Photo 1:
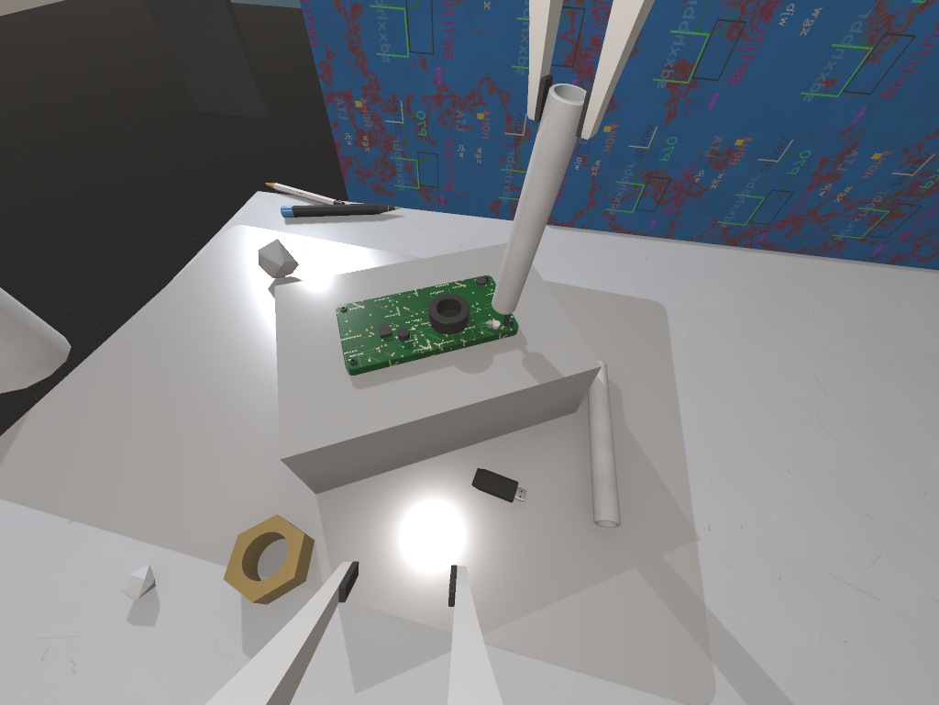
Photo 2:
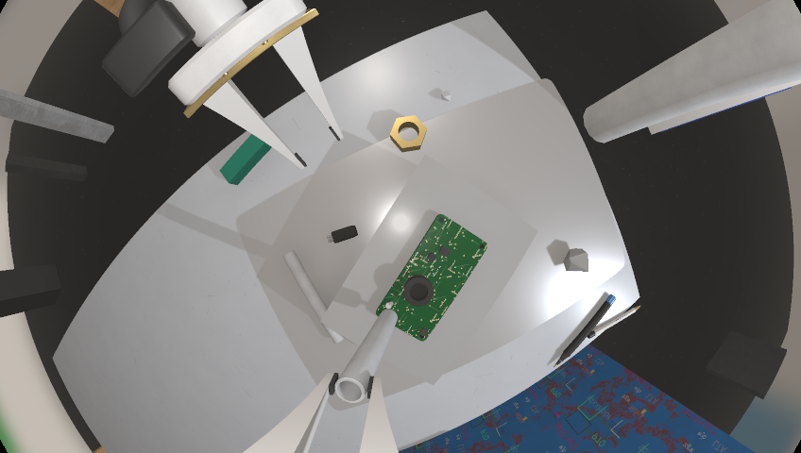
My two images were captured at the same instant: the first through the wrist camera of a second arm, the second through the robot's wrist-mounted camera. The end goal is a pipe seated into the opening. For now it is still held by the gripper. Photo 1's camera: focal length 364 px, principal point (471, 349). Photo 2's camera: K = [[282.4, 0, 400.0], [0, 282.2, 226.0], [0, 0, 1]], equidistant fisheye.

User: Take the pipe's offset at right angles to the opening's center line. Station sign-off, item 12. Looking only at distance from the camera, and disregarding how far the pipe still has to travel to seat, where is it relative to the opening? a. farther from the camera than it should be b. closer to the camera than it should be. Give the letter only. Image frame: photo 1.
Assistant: a
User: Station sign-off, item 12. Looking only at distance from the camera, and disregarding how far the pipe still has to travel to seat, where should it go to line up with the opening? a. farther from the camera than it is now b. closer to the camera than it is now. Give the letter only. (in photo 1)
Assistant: b
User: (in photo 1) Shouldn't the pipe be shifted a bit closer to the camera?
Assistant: Yes
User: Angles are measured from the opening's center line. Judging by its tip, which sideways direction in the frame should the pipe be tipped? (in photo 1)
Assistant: Right
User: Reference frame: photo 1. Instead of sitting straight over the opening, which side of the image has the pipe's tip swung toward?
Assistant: Left
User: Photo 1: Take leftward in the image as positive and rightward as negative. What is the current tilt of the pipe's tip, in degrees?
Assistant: 6°
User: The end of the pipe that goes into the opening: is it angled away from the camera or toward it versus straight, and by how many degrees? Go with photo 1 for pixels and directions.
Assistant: Away from the camera, 4°
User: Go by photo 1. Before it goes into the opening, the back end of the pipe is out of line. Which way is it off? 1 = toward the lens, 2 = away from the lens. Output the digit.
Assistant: 1
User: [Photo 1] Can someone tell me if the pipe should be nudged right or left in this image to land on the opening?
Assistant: It should be nudged left.
